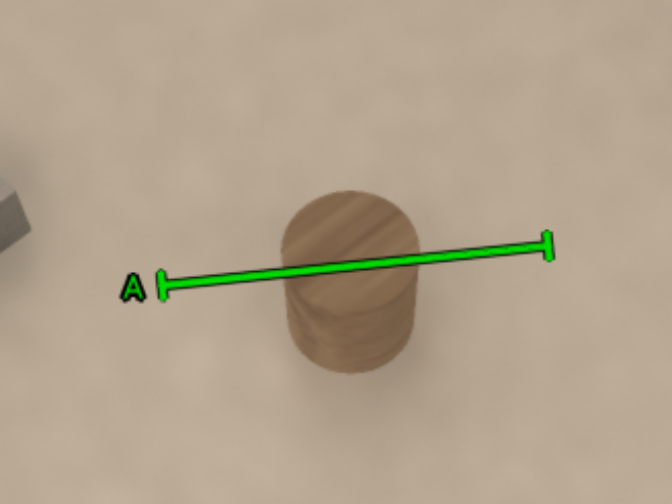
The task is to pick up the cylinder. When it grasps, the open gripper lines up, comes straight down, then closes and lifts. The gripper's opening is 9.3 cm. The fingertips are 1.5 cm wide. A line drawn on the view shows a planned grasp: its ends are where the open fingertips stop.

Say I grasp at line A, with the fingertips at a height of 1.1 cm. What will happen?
It's held firmly, and lifts cleanly.
